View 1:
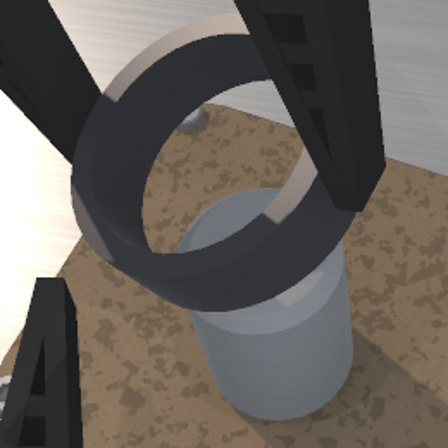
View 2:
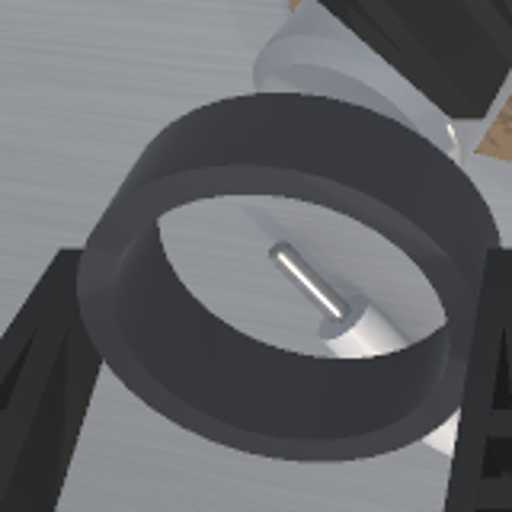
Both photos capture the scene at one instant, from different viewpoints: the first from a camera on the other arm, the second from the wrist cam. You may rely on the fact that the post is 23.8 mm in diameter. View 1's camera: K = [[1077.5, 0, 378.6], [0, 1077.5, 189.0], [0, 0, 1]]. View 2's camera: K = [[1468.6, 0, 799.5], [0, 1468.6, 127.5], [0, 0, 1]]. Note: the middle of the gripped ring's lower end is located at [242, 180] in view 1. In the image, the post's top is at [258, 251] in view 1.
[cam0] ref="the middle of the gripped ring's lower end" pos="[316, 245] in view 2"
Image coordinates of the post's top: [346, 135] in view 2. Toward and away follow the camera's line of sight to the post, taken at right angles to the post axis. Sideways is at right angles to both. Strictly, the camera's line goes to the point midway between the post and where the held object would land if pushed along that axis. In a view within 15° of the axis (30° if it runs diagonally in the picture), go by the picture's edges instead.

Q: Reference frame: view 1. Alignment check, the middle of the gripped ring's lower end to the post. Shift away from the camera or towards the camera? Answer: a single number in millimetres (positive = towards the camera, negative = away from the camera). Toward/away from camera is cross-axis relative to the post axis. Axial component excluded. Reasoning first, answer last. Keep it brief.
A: View 1: leading end at [242, 180], post at [258, 251]
View 2: leading end at [316, 245], post at [346, 135]
Let g be the gap along the axis, d the offset away from view 1's camera, and s the offset to the right in view 1
s ≈ 0.0 mm
In view 1 it looks 9.7 mm out along the axis: 0.51 g + 0.86 d = 9.7
In view 2 it looks 10.7 mm out along the axis: 0.85 g + 0.18 d + 0.5 s = 10.7
Solving: g = 11.7 mm, d = 4.4 mm
Final answer: 4.4
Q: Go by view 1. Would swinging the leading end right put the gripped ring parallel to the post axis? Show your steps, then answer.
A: Leading end at [242, 180]
10 mm back along its center line: [204, 145]
If it were straight, that would be at [232, 135]
The difference has a component of 29.4 px left
At about 8.06 px/mm, that's 29.4 / 8.06 = 3.6 mm
Its rear end leans asin(3.6 / 10) = 21° that way, so its leading end points right
Final answer: No
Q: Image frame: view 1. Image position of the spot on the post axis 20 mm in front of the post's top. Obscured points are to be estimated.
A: [239, 170]
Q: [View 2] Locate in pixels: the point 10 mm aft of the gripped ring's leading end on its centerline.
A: [288, 313]
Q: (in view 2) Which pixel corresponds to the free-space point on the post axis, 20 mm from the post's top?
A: [240, 281]
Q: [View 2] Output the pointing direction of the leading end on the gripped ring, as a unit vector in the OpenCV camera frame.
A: [0.00, -0.57, 0.82]
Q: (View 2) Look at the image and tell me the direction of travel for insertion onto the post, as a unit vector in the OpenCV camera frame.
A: [0.31, -0.70, 0.65]
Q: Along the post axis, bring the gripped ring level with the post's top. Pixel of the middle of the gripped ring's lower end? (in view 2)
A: [374, 162]
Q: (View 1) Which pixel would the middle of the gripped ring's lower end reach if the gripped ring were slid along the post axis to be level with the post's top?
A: [252, 226]
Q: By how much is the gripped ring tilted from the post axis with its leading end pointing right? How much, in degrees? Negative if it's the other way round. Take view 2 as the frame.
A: -8
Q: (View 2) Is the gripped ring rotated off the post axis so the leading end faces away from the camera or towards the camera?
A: Away
